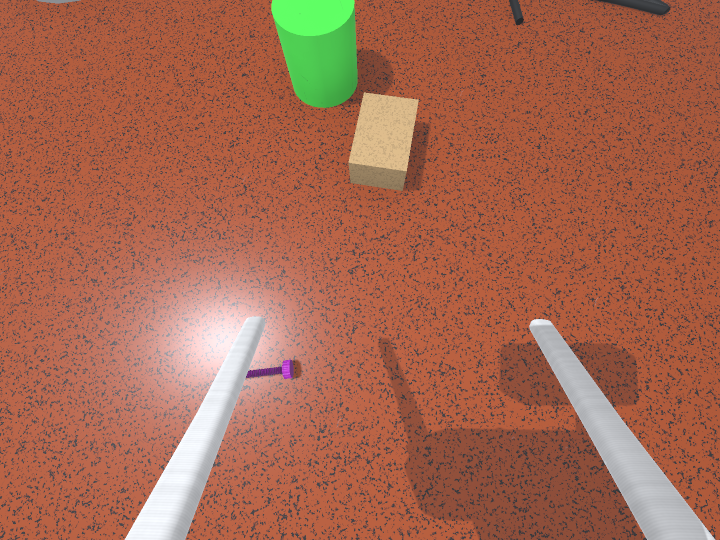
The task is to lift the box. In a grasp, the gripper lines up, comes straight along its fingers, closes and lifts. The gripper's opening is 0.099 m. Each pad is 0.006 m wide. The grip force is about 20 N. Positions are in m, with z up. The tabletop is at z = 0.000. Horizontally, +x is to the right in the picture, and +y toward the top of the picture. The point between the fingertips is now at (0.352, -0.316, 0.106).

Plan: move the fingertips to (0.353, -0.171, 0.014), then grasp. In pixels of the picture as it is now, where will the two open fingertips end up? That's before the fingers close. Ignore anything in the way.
(318, 144) and (446, 143)

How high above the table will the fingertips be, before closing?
0.014 m

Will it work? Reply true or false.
true
